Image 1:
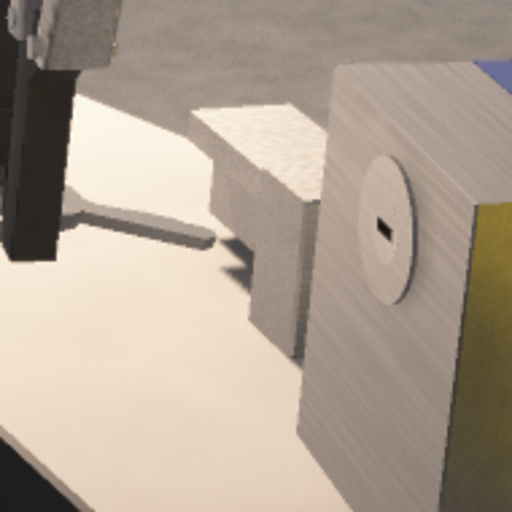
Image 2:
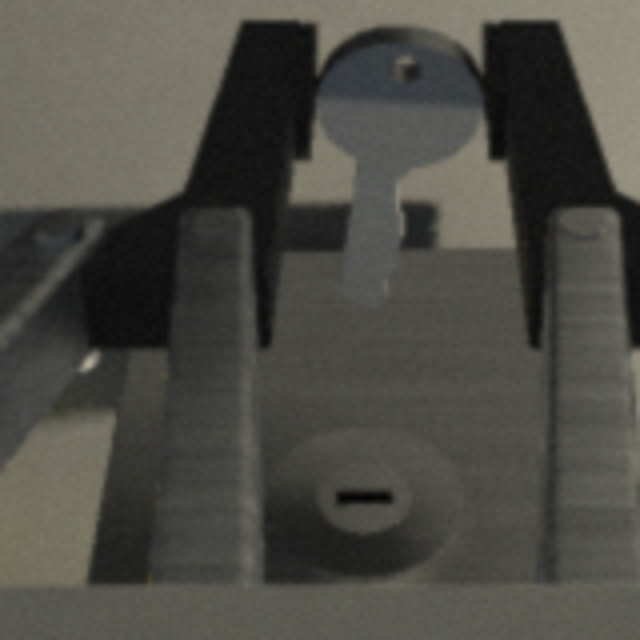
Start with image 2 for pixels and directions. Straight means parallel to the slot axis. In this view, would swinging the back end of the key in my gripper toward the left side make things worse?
No
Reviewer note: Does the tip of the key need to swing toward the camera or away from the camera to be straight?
The tip needs to swing 13° toward the camera.
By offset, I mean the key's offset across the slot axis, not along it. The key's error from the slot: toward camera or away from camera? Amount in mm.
Away from camera, 1.1 mm.
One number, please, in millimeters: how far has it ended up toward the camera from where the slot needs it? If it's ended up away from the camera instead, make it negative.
-1.1 mm
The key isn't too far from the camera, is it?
Yes, it is.
